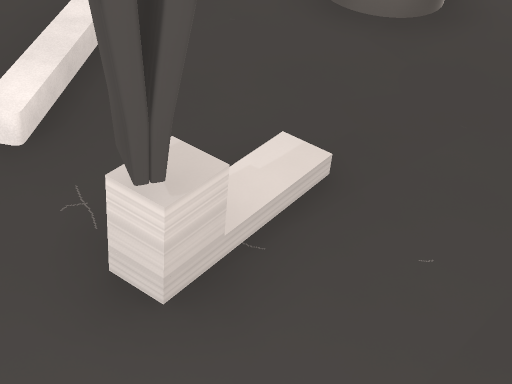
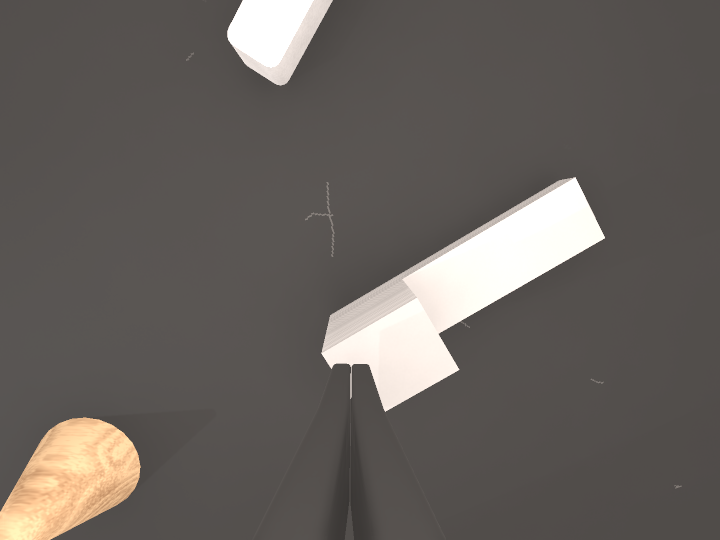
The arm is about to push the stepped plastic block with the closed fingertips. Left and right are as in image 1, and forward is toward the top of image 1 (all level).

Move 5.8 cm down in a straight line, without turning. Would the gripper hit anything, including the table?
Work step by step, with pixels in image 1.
Path of the gripper's tip: (139, 161) to (141, 296)
Height above the table: 5.2 cm to -0.5 cm
After 1.2 cm, a finger hits the stepped plastic block at (132, 170).
Answer: Yes
